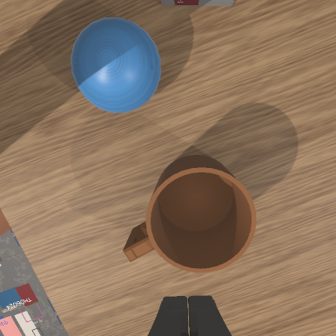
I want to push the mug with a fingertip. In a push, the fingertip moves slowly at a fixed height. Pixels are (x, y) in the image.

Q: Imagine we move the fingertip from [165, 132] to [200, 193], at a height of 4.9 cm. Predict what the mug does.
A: It slides, and turns clockwise by about 25° (seen from above).
